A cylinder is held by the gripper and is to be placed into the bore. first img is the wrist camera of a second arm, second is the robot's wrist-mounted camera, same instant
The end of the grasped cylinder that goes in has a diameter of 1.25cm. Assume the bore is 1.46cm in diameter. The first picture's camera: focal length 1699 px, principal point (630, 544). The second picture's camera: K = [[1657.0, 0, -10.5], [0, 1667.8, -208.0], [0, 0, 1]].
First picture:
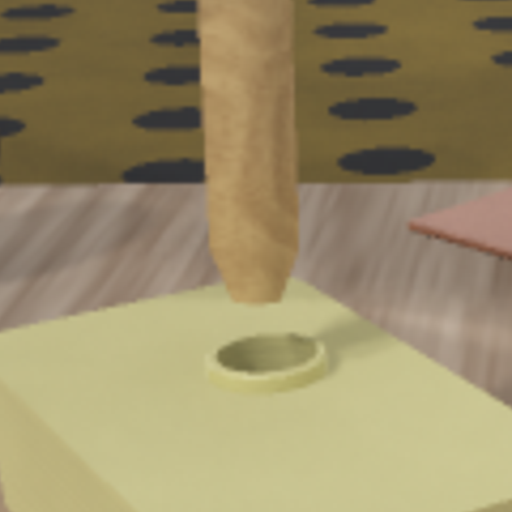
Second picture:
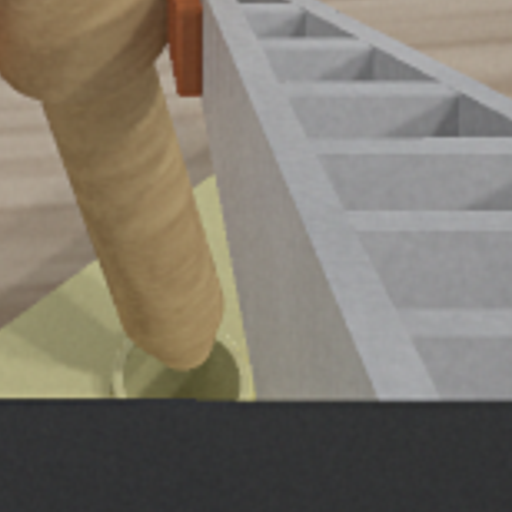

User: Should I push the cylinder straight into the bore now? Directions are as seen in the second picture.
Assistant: Not yet. Swing the cylinder's top 13 degrees to the right, pivoting on its bottom. Then push it straight in.
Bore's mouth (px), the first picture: (266, 353)
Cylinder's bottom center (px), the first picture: (256, 301)
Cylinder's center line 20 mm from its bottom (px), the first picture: (251, 157)
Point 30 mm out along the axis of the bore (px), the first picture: (244, 148)
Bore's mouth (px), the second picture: (181, 378)
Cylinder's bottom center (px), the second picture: (183, 344)
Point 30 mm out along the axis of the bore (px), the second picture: (190, 223)
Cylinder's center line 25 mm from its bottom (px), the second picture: (140, 214)
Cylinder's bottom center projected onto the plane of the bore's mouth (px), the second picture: (181, 382)
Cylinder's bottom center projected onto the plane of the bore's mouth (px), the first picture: (262, 352)
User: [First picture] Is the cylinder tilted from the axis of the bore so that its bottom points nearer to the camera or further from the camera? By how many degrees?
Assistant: 12 degrees nearer
